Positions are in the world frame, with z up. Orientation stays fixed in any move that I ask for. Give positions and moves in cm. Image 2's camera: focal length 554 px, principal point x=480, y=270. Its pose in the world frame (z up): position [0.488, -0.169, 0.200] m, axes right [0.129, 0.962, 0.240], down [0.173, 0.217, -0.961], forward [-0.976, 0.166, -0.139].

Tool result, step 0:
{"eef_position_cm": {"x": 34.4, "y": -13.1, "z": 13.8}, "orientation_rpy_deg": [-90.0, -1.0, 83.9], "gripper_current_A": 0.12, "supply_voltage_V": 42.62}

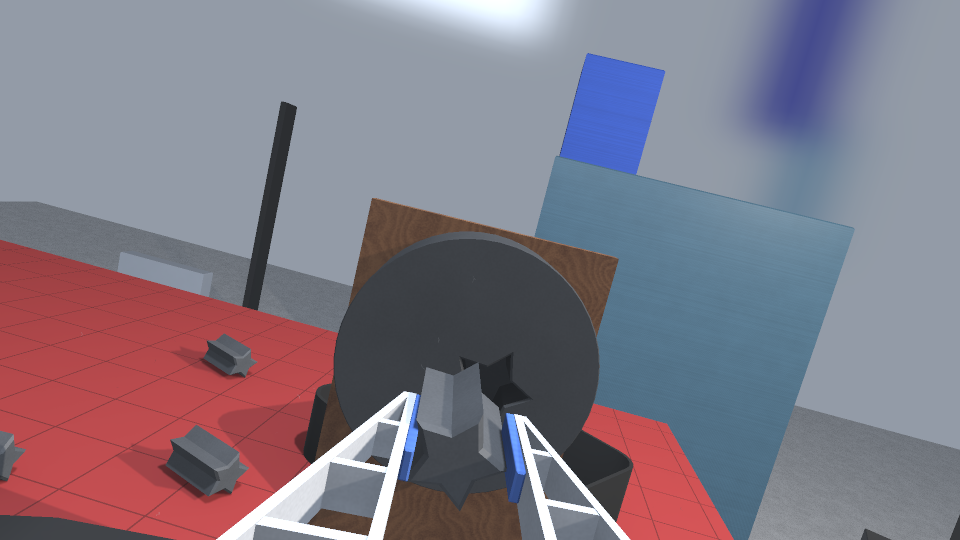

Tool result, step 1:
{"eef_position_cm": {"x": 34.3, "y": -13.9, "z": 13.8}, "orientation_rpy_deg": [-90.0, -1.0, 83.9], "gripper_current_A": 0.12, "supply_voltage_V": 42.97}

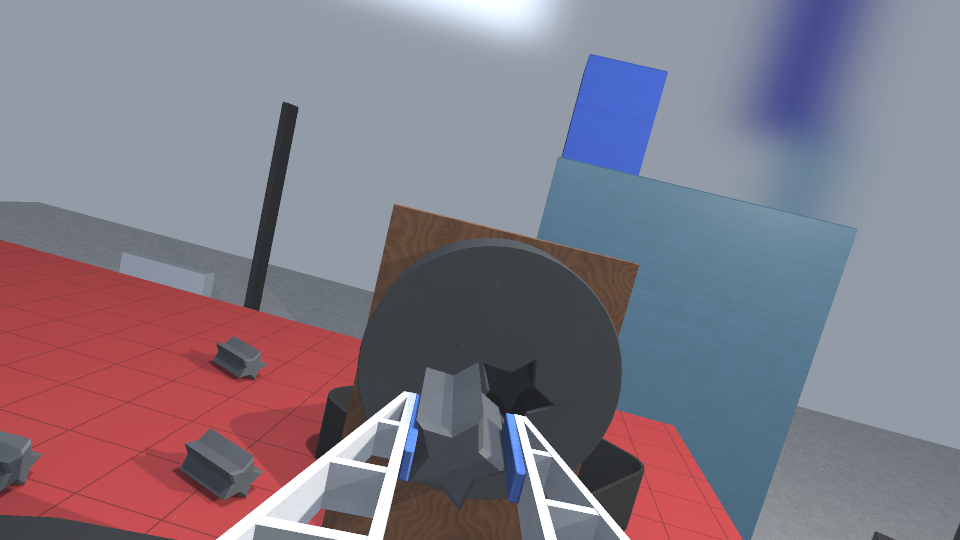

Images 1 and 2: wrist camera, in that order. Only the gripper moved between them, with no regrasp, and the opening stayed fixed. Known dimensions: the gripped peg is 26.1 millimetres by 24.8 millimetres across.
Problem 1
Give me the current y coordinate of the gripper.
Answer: -13.9
